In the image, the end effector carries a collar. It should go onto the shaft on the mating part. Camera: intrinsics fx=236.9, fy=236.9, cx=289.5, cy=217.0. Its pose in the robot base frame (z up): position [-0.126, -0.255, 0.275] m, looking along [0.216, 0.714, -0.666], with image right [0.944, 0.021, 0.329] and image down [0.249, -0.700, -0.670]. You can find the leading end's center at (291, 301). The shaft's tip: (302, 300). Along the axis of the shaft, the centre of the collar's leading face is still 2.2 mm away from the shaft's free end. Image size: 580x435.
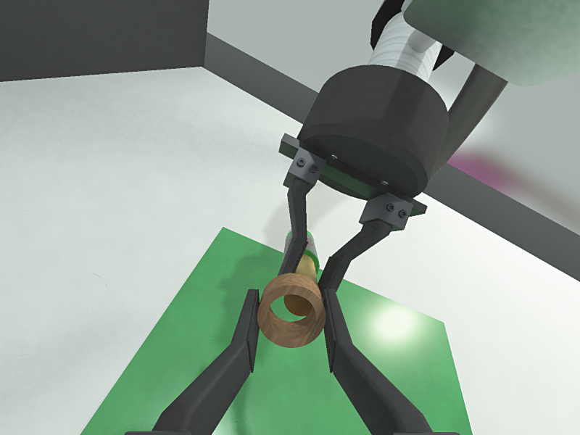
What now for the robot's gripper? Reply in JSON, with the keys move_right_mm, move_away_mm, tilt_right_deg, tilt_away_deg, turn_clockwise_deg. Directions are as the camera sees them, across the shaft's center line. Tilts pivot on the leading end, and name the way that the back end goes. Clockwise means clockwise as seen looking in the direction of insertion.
{"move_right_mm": 5.7, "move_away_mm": 0.3, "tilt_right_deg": -1, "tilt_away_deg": 2, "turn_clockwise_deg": 0}

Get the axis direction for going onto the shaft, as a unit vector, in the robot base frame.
[0.19, 0.84, -0.51]

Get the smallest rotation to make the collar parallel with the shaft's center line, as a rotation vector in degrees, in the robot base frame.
[3, -1, 0]

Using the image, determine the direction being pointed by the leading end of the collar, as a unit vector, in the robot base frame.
[0.18, 0.82, -0.54]

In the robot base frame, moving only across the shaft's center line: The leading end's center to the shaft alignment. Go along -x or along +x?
+x
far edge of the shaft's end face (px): (302, 316)
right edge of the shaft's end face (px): (320, 300)
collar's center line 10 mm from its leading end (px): (291, 312)
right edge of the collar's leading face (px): (321, 301)
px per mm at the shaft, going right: 1.9
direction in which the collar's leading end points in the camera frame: [0.01, -0.16, 0.99]
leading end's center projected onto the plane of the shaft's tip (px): (291, 299)
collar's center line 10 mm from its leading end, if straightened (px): (291, 313)
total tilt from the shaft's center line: 3 deg
